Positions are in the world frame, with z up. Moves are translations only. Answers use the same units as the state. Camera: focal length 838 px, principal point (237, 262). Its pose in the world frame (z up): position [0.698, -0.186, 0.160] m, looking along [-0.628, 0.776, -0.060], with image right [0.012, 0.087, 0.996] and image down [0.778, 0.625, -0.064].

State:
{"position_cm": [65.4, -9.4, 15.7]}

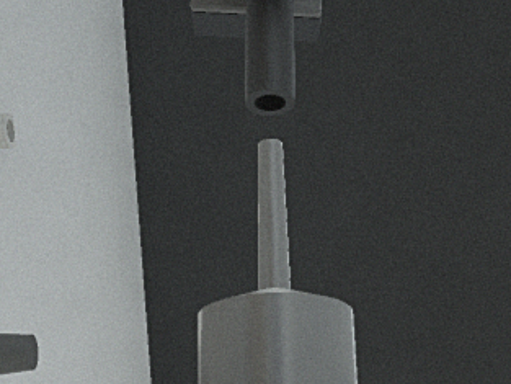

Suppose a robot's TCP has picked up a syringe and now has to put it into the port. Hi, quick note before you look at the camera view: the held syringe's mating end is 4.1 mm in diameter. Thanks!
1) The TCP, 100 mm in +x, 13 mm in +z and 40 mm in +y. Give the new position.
[75.4, -5.4, 17.0]
